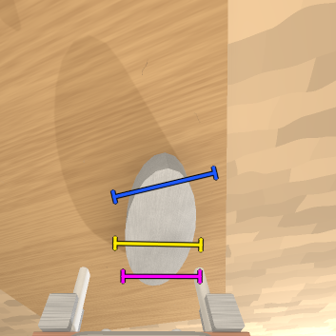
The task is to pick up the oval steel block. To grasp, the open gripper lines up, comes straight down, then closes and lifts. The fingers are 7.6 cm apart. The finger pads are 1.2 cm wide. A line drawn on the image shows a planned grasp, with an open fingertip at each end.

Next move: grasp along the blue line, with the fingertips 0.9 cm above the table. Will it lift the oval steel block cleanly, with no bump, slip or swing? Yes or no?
No
